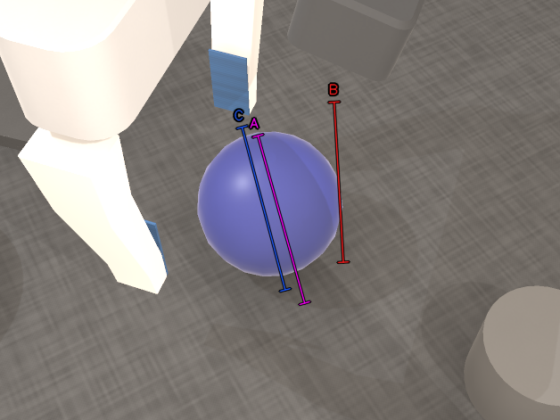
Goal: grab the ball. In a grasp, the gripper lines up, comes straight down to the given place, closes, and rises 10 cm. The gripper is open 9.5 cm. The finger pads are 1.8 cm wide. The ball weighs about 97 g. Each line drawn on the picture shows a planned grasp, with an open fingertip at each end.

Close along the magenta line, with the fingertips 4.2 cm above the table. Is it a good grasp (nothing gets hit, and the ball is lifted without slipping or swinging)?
Yes
